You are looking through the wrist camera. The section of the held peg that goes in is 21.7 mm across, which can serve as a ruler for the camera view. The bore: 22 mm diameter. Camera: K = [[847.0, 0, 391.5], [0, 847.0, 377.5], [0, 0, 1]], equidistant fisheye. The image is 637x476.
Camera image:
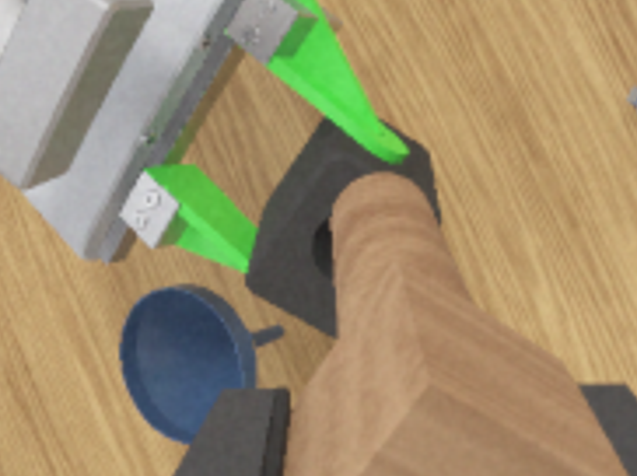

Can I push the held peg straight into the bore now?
No. Swing the held peg's tail end 3 degrees left and 8 degrees to the far side, pivoting on its leading end. Shift the held peg 6.1 mm left and 19.9 mm to the far side. Then slide it straight in.
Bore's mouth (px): (354, 249)
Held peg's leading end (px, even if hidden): (381, 219)
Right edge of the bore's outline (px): (397, 249)
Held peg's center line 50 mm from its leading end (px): (403, 311)
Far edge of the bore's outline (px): (354, 286)
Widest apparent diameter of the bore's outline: 86 px
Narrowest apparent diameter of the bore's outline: 76 px
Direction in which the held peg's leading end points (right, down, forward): [-0.09, -0.47, 0.88]
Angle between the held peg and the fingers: 8 degrees
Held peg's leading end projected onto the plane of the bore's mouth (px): (380, 176)
